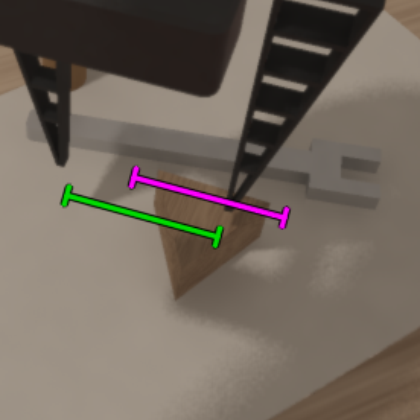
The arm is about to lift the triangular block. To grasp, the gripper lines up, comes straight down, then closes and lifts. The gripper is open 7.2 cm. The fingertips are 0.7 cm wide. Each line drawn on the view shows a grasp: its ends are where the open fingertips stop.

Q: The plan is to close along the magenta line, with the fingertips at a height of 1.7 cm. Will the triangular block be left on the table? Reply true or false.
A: false
